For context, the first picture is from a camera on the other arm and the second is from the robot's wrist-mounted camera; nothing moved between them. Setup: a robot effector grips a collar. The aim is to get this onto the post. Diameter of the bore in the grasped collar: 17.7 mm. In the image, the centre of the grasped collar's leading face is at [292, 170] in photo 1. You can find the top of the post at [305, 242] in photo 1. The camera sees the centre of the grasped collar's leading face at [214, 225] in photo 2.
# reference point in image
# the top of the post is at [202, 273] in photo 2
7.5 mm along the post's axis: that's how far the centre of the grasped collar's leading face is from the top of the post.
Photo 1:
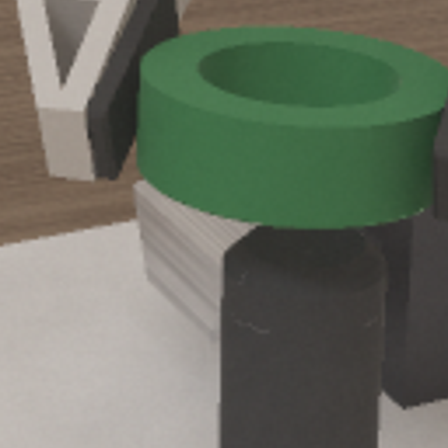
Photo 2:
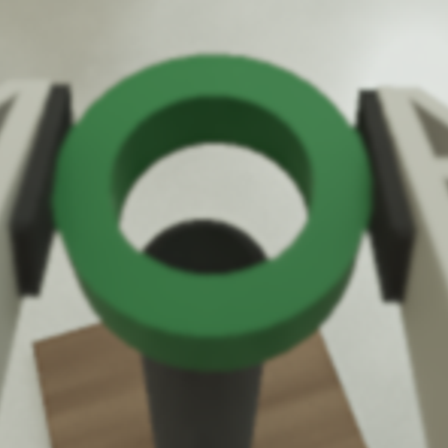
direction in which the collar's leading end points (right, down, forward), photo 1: [-0.06, 0.94, 0.34]
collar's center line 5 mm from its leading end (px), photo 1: [296, 116]
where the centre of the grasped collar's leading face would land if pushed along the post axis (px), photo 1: [290, 246]
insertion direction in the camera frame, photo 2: [-0.01, 0.63, 0.78]
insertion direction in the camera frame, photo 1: [-0.02, 0.93, 0.37]
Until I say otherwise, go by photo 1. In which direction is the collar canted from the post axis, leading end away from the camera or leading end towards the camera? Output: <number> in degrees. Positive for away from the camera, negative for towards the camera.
-2
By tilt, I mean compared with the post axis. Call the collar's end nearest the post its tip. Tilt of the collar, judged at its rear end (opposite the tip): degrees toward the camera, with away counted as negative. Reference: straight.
-2°
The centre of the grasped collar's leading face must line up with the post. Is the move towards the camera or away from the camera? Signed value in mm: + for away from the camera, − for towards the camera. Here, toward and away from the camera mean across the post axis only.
1.1
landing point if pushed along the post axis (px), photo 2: [213, 261]
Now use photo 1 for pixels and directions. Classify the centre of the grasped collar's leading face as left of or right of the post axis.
left
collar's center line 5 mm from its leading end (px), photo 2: [212, 200]
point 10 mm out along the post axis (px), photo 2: [202, 225]
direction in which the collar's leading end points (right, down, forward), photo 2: [0.03, 0.59, 0.80]
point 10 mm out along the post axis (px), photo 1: [308, 139]
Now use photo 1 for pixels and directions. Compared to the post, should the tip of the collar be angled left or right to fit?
Right.
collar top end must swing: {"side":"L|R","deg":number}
{"side":"L","deg":2}
